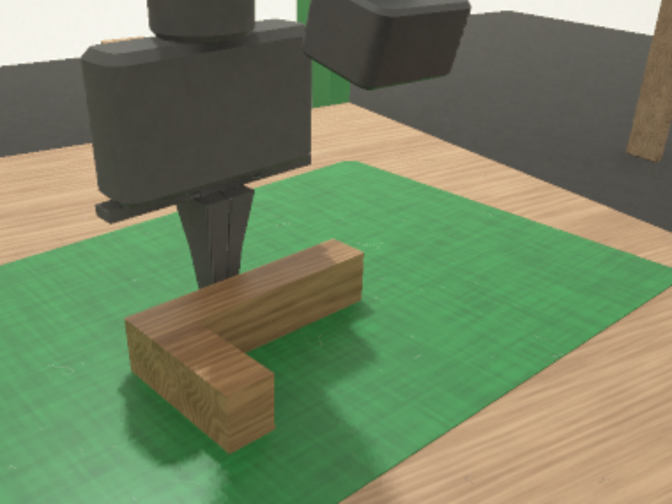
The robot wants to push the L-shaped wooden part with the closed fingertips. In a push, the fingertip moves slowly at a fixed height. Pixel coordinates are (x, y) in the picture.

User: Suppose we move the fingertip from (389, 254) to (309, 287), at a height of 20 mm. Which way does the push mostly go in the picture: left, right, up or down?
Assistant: left

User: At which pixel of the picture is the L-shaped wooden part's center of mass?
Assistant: (243, 327)

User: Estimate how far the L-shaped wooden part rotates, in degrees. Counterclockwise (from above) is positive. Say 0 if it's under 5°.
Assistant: 0
